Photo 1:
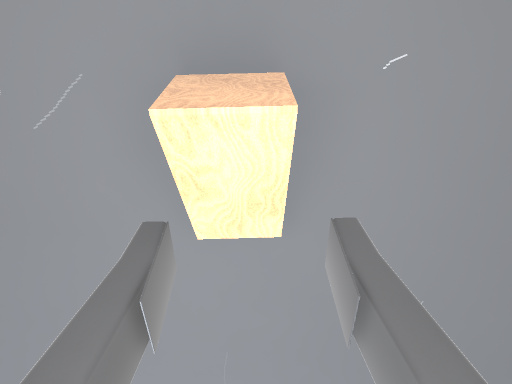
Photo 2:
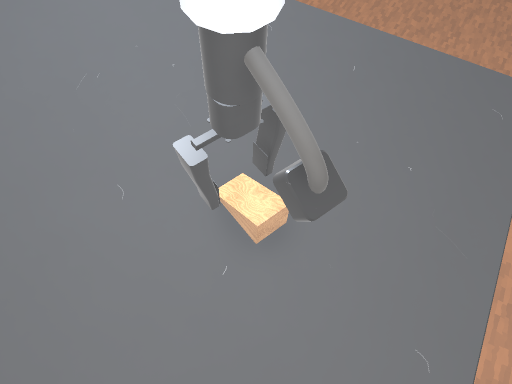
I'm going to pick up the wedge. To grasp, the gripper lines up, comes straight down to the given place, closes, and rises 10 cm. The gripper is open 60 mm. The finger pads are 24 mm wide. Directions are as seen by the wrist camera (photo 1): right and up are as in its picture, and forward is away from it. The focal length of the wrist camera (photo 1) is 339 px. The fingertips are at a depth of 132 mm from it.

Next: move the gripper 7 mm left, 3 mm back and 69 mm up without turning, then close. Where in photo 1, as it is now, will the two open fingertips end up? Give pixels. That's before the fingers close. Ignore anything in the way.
(153, 63) and (311, 60)

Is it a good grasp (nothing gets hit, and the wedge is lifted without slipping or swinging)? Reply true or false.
true

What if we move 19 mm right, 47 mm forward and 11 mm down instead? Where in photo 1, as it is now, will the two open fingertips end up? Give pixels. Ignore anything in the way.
(231, 252) and (344, 249)

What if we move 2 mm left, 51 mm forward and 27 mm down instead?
(191, 281) and (303, 279)
